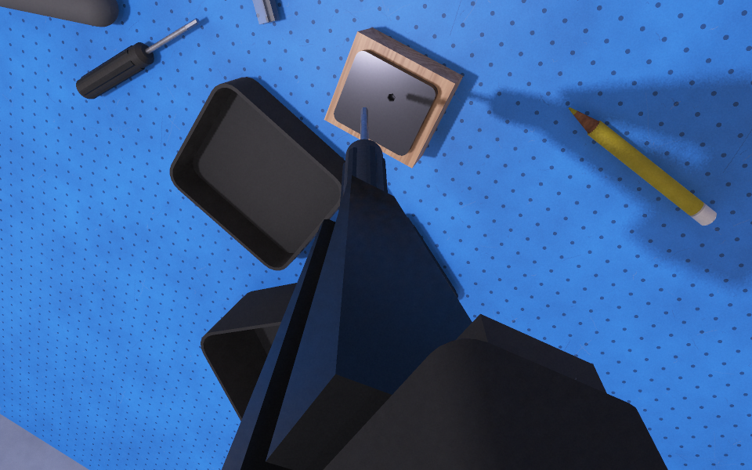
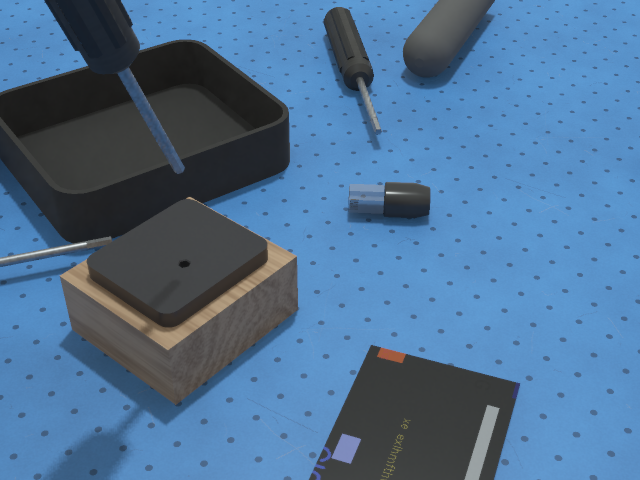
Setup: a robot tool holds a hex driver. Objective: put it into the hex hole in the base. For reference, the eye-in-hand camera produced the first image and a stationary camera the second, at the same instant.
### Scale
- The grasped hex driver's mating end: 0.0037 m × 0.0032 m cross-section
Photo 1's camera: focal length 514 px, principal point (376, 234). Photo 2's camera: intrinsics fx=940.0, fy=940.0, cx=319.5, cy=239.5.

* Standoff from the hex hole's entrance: 37.4 mm
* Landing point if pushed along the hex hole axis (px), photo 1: (386, 95)

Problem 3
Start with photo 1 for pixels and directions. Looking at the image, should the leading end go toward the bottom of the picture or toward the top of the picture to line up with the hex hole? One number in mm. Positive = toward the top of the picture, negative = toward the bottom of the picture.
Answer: -1.0

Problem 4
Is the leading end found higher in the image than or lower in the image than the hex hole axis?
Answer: Higher
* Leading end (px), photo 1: (364, 110)
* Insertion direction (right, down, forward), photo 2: [0.00, 0.78, 0.62]
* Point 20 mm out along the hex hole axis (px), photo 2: (178, 217)
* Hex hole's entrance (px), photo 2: (184, 263)

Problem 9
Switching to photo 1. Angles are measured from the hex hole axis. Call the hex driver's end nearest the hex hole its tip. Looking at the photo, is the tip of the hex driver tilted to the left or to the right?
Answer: To the left.

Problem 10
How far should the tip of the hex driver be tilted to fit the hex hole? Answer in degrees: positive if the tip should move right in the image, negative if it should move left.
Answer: +19°

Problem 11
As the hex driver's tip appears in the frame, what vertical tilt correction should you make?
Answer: Tip tilted down

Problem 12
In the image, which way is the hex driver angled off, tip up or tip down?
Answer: Tip up
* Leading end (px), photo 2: (179, 170)

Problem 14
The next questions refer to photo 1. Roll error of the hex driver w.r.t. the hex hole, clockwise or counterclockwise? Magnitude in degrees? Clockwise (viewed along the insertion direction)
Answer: Unclear from this view: somewhere between 29 degrees clockwise and 1 degree counterclockwise. I'd look again from closer, or from another side.
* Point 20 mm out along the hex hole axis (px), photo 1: (380, 105)
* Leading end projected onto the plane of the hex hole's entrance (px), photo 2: (189, 259)
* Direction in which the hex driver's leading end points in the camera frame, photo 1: [-0.02, -0.57, 0.82]
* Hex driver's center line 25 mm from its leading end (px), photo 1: (364, 129)

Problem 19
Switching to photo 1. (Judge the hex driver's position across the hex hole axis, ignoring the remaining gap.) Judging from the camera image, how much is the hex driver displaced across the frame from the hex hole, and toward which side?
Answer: 2.7 mm toward the left
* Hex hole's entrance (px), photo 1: (391, 97)
